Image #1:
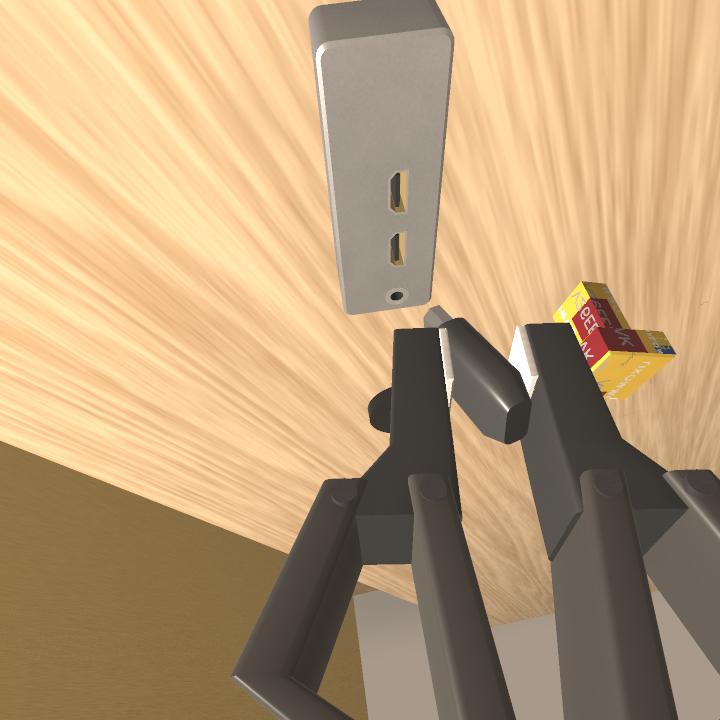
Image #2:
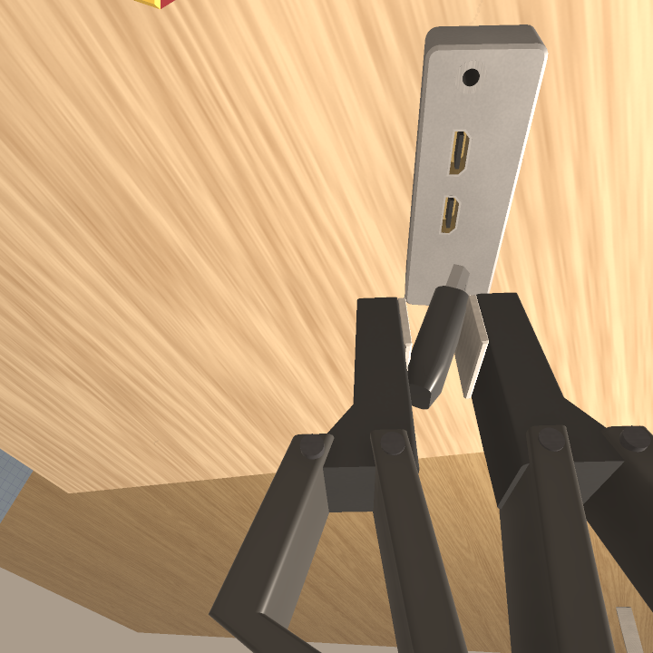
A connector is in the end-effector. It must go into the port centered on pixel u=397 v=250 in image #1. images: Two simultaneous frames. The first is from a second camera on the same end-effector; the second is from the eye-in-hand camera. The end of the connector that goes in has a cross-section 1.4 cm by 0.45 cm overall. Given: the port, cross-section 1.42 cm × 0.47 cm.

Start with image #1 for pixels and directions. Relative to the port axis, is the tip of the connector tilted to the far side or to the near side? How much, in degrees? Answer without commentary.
Far side, 10 degrees

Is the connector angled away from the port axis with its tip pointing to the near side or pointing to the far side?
Far side

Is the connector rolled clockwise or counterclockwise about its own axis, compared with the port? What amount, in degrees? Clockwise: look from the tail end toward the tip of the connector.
0 degrees

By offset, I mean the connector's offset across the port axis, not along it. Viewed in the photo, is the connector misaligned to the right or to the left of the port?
Right

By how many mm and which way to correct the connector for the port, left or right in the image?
3.4 mm left

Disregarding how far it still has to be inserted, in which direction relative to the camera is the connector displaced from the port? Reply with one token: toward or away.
toward

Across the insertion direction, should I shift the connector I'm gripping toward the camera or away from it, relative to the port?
I should shift it away from the camera.
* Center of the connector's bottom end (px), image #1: x=431, y=329
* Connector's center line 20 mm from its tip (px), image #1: x=473, y=375
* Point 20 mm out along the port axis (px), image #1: x=409, y=294
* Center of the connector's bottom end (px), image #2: x=459, y=281
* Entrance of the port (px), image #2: x=459, y=153
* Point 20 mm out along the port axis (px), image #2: x=463, y=184
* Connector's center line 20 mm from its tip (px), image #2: x=438, y=340
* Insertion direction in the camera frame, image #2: [0.14, -0.70, 0.70]
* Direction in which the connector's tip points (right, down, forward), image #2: [0.40, -0.80, 0.45]
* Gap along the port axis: 46.2 mm
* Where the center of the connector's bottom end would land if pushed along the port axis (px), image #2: x=452, y=196
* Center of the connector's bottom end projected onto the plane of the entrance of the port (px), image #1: x=398, y=213
